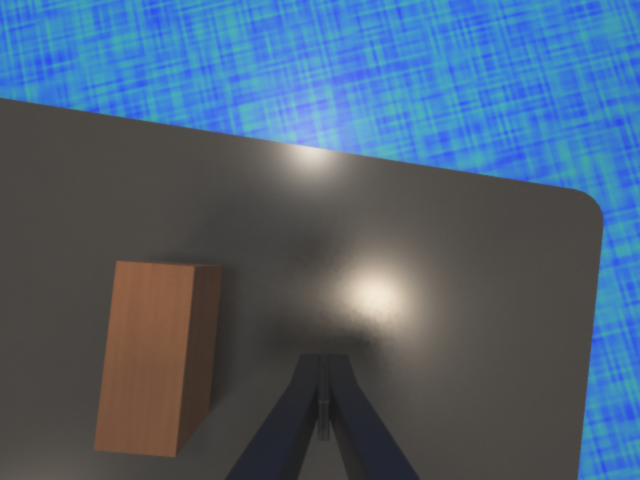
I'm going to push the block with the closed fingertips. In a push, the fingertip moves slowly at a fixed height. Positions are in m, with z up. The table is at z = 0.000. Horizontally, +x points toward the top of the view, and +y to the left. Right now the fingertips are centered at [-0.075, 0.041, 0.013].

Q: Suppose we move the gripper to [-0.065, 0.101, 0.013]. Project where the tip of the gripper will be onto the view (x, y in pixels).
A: [183, 343]

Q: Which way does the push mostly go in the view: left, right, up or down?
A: left

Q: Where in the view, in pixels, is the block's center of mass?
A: [167, 345]

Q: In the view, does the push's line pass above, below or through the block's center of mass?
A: Through it

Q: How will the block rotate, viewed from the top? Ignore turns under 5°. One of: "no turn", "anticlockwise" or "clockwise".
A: no turn
